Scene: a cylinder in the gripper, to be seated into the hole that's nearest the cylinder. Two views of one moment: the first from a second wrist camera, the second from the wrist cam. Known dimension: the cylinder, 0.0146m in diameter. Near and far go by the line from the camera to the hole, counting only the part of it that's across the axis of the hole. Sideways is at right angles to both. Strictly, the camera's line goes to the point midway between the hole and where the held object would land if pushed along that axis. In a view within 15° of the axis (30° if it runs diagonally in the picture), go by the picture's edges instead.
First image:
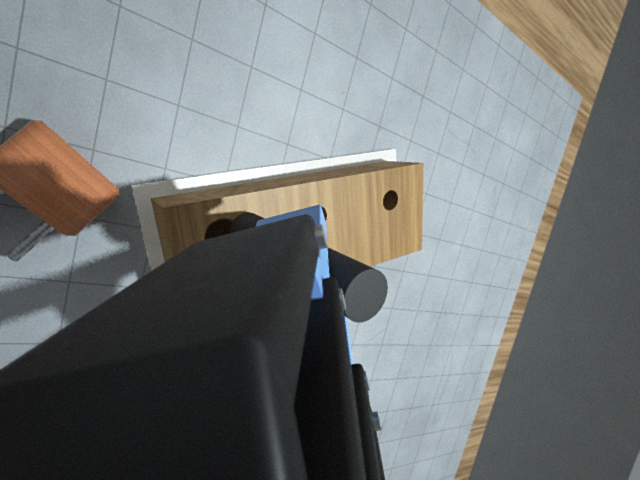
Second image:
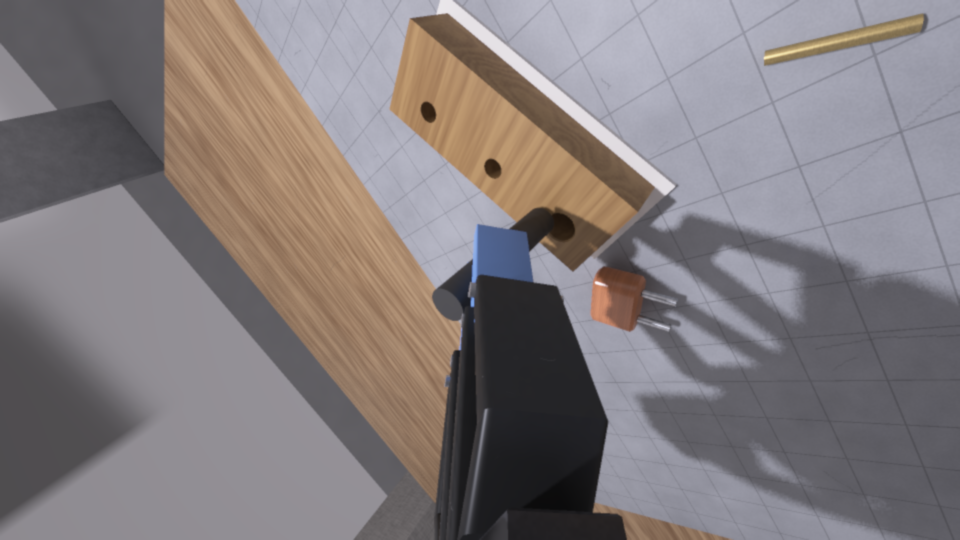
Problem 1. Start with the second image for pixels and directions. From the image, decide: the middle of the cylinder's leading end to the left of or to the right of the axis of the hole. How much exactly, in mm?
9 mm left
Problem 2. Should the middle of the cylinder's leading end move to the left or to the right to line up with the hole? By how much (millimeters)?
9 mm right
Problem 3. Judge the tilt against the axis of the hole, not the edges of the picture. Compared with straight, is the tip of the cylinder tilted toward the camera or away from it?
The tip is tilted 2° away from the camera.
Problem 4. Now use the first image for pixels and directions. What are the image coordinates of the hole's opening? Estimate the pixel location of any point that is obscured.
(223, 237)
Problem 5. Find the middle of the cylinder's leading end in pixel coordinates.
(247, 229)
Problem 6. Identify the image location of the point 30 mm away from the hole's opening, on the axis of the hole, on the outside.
(251, 256)
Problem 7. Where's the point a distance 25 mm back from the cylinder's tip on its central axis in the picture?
(274, 244)
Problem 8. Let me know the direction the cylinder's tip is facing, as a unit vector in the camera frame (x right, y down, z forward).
[-0.54, -0.27, 0.80]
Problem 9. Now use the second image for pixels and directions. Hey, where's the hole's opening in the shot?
(560, 227)
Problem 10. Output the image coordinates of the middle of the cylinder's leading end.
(540, 220)
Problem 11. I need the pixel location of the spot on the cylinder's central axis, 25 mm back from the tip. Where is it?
(516, 243)
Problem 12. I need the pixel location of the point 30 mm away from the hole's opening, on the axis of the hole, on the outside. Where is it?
(531, 257)
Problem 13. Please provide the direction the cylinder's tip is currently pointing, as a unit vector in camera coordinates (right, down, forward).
[0.55, -0.49, 0.67]
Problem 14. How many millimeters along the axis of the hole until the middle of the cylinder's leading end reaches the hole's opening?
3 mm
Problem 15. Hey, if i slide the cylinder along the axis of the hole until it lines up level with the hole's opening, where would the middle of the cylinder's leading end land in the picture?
(543, 218)
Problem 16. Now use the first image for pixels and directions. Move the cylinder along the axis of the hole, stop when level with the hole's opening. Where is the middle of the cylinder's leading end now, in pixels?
(244, 227)
